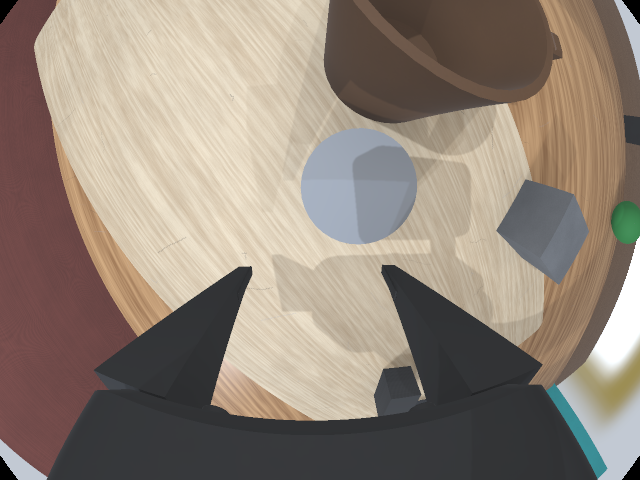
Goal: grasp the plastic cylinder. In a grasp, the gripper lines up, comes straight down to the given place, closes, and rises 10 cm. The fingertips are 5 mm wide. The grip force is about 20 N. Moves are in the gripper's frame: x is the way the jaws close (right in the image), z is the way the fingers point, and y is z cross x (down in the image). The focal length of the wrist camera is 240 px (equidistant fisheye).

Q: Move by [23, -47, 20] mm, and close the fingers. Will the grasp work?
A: Yes.

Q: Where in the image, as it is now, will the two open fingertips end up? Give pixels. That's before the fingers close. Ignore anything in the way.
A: [295, 171] and [416, 174]

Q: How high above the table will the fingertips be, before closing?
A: 15 mm

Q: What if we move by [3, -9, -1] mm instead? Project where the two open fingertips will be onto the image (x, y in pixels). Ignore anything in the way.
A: [255, 255] and [389, 253]
